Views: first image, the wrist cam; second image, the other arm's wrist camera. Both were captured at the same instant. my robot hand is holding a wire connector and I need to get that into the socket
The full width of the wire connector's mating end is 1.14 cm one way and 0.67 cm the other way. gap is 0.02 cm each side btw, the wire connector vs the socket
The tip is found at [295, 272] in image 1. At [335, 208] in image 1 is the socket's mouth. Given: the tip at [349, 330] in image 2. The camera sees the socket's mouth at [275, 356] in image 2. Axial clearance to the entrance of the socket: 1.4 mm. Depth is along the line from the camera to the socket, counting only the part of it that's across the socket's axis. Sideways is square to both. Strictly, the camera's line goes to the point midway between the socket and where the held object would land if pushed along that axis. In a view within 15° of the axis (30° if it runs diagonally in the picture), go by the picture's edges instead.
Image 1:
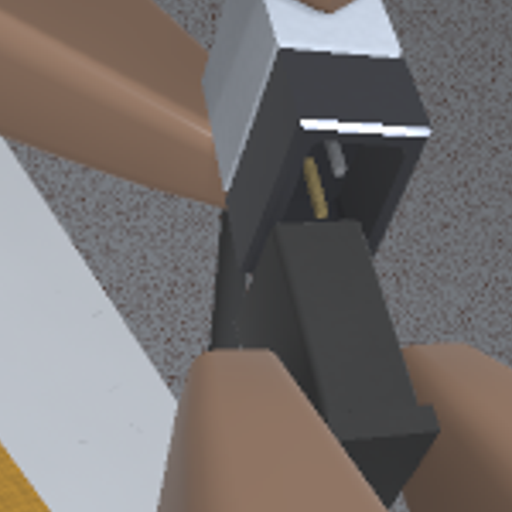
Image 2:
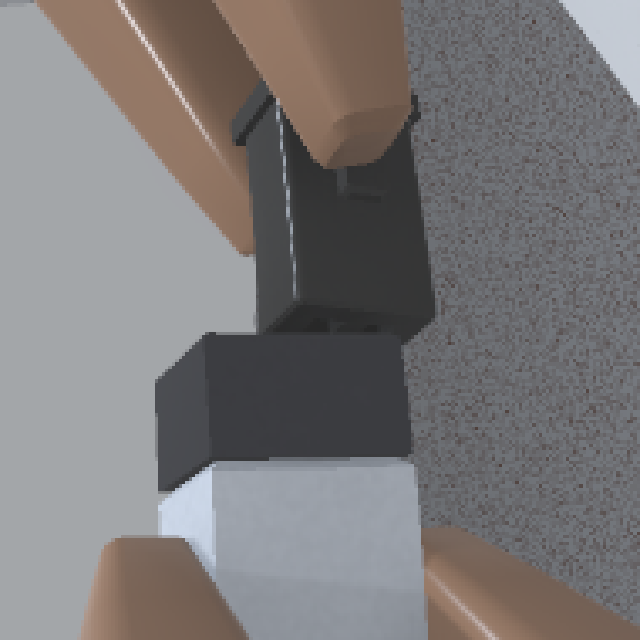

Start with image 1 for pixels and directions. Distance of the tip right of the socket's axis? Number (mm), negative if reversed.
-3.8
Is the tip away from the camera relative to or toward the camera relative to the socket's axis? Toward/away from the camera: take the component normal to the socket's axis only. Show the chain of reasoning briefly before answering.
Image 1: tip at [295, 272], socket at [335, 208]
Image 2: tip at [349, 330], socket at [275, 356]
Let g be the gap along the axis, d the offset away from image 1's camera, and s the offset to the right in image 1
s ≈ -3.8 mm
In image 1 it looks 3.6 mm out along the axis: 0.72 g + 0.7 d + 0.02 s = 3.6
In image 2 it looks 1.1 mm out along the axis: 0.95 g - 0.24 d - 0.18 s = 1.1
Solving: g = 1.4 mm, d = 3.8 mm
Answer: away
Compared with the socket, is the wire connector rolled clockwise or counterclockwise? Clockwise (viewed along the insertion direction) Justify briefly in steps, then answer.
Across its tip, its midline runs from [251, 274] to [338, 270]
Matched to the socket, that would run from [252, 272] to [337, 272]
So it's rolled about 3° counterclockwise
Answer: counterclockwise
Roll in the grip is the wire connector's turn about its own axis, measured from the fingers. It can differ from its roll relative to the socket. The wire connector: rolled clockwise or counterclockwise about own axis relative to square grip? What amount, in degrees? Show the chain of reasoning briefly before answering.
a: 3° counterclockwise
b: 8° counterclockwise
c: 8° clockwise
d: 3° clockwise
Across its tip, its midline runs from [251, 274] to [338, 270]
Square in the fingers, that would run from [252, 272] to [337, 272]
So it's rolled about 3° counterclockwise
Answer: a
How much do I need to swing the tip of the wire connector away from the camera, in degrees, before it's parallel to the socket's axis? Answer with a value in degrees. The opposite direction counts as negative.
6
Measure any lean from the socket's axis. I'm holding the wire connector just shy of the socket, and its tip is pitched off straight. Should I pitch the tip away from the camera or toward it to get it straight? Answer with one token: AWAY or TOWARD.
AWAY
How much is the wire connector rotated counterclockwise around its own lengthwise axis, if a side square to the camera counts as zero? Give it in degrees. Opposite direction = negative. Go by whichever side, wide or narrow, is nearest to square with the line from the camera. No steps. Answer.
-26
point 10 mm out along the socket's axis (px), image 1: [362, 312]
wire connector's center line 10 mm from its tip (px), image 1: [326, 386]
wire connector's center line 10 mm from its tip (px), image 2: [336, 205]
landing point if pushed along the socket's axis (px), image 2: [351, 349]
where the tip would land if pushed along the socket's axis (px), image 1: [292, 259]
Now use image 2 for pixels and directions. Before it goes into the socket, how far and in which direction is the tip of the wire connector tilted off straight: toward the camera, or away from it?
6° toward the camera
